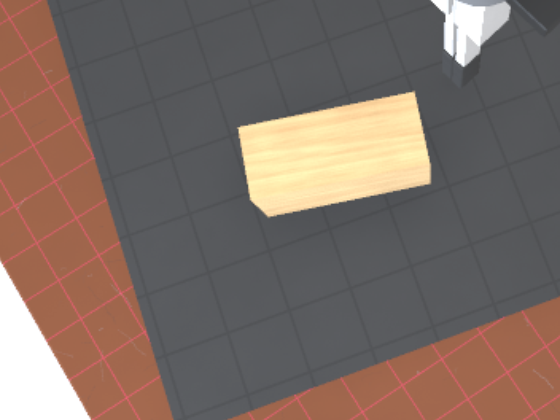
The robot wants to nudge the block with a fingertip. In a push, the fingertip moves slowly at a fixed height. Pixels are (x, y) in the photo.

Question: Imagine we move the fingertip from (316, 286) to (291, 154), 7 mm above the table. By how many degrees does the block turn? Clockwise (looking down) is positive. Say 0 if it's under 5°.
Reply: 40
